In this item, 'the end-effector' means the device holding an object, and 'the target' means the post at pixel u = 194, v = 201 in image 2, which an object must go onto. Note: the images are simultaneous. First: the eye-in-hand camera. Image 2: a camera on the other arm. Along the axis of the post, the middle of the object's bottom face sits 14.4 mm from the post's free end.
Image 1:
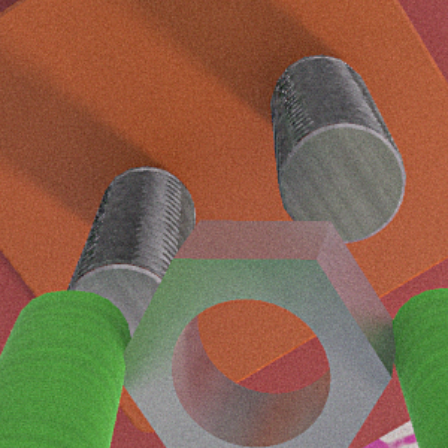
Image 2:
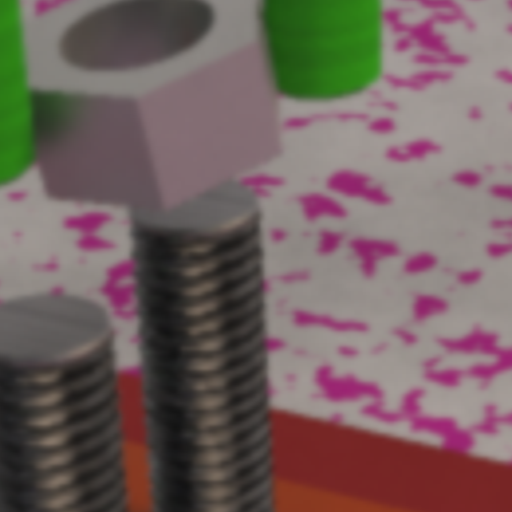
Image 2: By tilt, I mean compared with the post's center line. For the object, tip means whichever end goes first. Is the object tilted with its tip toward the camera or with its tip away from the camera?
It's tilted 4° with its tip away from the camera.
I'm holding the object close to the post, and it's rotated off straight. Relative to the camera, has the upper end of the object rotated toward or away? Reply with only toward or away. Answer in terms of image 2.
toward
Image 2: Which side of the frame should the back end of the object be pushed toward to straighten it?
Right
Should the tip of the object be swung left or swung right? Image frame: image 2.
It should be swung left.
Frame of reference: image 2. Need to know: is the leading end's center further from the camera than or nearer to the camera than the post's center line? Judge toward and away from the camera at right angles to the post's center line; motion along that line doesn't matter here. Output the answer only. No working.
Nearer
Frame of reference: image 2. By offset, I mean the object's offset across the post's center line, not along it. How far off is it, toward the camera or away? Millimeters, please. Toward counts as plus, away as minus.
+15.6 mm
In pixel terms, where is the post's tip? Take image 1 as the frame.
[343, 185]
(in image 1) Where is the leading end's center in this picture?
[270, 326]
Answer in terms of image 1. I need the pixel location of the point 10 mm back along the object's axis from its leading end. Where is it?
[255, 361]
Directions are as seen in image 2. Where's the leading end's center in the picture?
[164, 143]
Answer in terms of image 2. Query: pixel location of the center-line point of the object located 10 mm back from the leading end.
[144, 61]
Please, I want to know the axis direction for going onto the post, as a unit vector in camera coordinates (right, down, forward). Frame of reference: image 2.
[0.04, 0.83, 0.56]
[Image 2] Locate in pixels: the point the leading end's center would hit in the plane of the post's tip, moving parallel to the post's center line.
[172, 263]
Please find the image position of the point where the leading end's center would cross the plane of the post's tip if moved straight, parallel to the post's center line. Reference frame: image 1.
[267, 283]
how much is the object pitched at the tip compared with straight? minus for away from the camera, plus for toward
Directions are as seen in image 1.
-2°
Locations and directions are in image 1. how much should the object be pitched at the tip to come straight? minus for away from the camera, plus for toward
+2°
